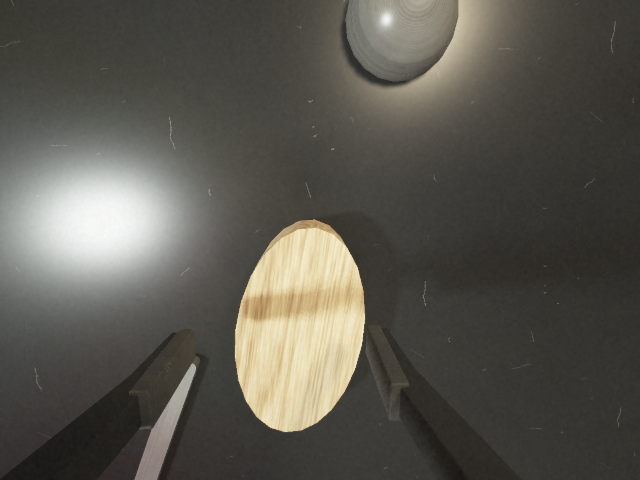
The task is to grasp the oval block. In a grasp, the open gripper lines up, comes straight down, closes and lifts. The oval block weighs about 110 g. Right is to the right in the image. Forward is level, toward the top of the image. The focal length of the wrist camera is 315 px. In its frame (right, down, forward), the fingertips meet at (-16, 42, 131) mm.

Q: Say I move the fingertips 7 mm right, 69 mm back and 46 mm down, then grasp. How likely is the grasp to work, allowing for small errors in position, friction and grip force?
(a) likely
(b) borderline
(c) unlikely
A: c

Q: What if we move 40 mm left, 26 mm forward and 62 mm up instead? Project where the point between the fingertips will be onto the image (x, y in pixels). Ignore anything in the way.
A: (56, 385)

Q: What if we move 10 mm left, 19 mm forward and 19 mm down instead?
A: (260, 284)

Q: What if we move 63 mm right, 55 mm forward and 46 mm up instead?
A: (516, 227)

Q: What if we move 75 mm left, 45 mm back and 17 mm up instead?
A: (84, 476)
